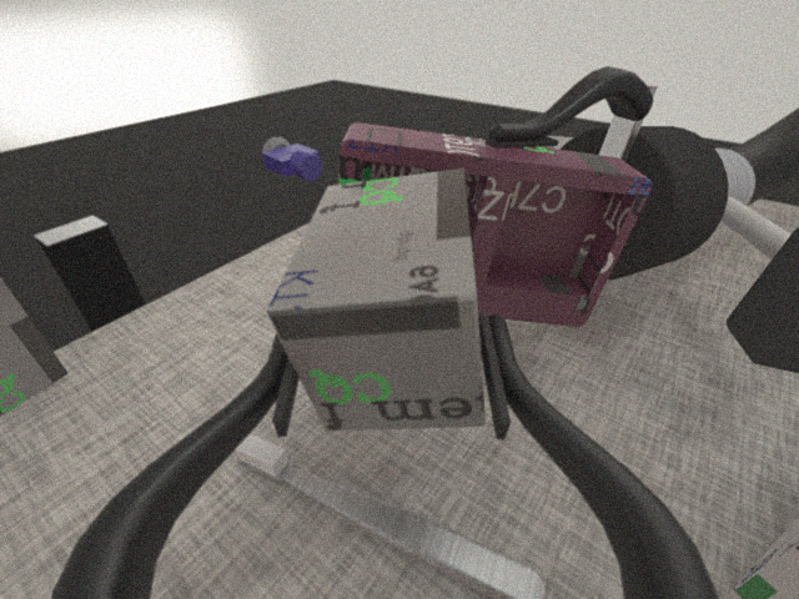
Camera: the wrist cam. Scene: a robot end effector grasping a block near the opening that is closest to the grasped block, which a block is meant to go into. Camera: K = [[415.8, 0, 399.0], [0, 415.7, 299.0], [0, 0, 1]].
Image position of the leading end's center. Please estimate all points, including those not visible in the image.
(405, 235)
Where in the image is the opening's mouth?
(416, 227)
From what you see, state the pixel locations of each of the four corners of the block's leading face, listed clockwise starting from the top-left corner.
(331, 187), (461, 170), (469, 278), (360, 288)
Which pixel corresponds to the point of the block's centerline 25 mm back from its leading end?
(400, 275)
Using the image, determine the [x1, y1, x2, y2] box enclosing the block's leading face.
[331, 170, 469, 288]
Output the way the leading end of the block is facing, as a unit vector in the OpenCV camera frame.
[0.08, -0.64, 0.77]
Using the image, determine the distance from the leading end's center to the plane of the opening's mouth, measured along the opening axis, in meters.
0.012
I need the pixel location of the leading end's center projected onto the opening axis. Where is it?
(416, 241)
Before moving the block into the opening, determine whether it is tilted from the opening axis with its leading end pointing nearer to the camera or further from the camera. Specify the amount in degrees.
5° nearer
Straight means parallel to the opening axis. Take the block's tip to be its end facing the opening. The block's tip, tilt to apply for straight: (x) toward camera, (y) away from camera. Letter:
y
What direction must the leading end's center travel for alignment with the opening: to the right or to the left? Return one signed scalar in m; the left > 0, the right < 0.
-0.004
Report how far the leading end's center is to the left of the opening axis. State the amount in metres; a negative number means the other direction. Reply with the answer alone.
+0.004
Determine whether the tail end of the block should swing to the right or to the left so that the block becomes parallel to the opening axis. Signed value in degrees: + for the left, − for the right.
-4
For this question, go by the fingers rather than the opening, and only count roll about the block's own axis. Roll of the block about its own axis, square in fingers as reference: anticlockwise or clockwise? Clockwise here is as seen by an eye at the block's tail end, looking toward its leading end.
anticlockwise
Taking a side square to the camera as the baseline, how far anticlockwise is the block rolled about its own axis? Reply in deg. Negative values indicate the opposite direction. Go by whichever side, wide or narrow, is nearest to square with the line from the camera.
+16
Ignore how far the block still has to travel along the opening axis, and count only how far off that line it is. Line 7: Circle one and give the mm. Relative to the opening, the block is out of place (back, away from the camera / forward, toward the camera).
Forward, toward the camera, 2 mm
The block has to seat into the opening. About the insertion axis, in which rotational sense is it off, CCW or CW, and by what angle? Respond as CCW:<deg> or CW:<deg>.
CCW:17
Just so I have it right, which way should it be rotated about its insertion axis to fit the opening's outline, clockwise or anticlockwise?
Clockwise
